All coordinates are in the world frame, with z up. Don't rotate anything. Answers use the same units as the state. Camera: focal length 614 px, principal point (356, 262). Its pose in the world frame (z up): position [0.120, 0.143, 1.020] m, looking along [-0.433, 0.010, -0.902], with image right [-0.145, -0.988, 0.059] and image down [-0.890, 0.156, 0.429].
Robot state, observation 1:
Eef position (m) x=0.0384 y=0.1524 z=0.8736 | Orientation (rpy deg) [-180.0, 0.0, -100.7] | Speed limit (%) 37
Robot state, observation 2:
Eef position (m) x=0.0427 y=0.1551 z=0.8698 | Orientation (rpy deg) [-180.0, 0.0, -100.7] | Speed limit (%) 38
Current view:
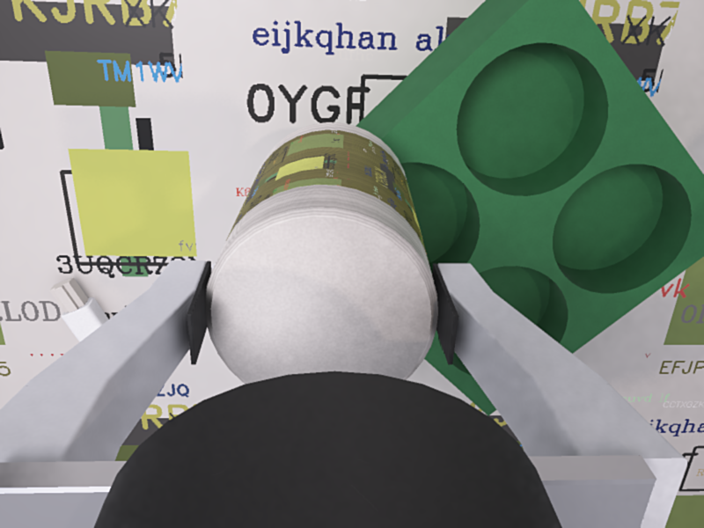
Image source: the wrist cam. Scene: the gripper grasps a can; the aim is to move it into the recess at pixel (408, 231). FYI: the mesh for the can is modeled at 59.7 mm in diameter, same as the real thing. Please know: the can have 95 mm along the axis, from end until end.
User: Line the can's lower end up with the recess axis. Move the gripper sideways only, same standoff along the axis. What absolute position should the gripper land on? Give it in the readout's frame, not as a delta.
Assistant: x=0.0151 y=0.1252 z=0.8698
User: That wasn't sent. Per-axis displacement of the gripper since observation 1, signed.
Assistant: x=0.0043 y=0.0027 z=-0.0038
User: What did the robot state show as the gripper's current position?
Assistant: x=0.0427 y=0.1551 z=0.8698
